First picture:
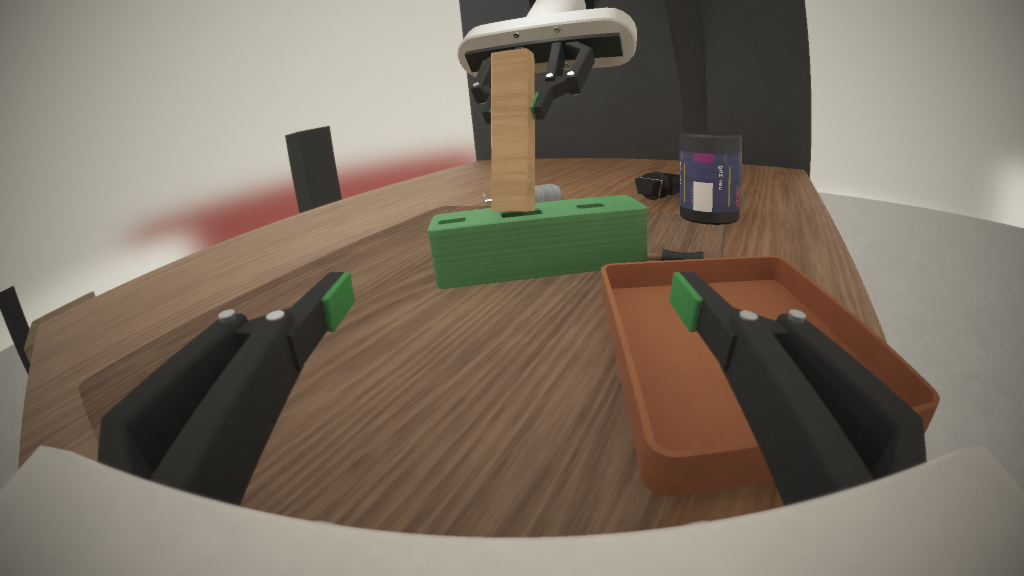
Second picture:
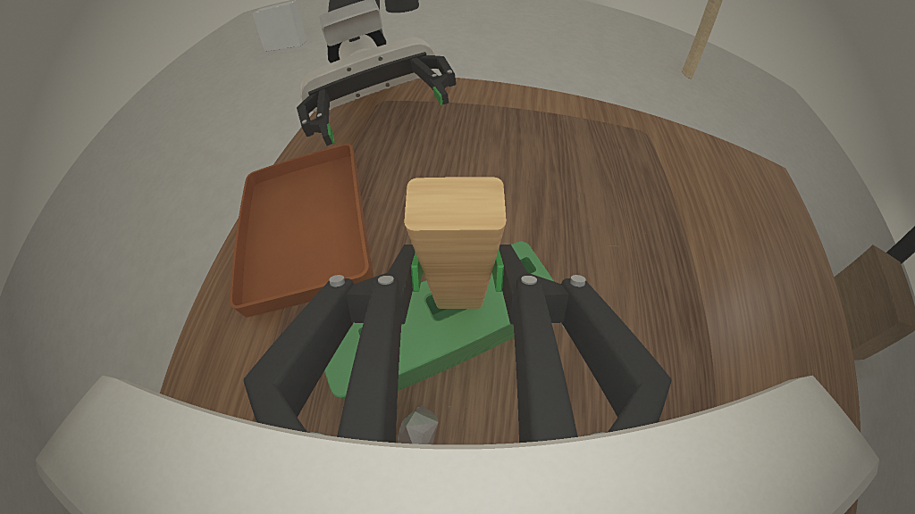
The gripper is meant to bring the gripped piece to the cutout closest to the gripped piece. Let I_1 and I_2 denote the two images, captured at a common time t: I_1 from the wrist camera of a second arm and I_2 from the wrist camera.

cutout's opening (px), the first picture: [521, 212]
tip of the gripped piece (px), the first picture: [513, 210]
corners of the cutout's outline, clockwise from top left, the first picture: [501, 212], [539, 208], [543, 213], [502, 217]
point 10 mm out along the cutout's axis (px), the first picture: [520, 197]
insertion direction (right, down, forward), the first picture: [0.10, 0.92, 0.39]
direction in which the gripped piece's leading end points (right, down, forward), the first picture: [0.00, 0.98, 0.21]
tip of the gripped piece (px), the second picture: [459, 295]
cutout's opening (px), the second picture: [450, 299]
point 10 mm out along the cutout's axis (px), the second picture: [450, 292]
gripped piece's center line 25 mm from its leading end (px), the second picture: [458, 283]
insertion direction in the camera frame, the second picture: [0.00, 0.52, 0.85]
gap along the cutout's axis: 2.0 mm
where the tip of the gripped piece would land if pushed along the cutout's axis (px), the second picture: [459, 296]
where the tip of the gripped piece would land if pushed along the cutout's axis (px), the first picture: [513, 213]
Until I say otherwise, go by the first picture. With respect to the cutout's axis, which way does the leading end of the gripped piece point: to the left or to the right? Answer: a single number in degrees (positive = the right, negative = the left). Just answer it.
-5
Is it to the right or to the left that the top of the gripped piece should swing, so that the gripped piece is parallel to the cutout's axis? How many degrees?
left, 5 degrees
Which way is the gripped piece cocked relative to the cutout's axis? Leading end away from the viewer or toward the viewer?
toward
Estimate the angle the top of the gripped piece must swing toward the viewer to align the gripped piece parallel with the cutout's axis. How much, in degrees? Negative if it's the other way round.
11
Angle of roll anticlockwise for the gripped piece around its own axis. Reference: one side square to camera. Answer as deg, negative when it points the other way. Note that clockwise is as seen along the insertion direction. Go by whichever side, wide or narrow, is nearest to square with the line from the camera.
-22
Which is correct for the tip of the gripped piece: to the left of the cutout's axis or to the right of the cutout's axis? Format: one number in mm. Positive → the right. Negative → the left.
-5.3
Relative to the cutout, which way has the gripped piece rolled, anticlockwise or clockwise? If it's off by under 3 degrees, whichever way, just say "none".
clockwise
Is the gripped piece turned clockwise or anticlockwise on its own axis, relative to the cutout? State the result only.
clockwise
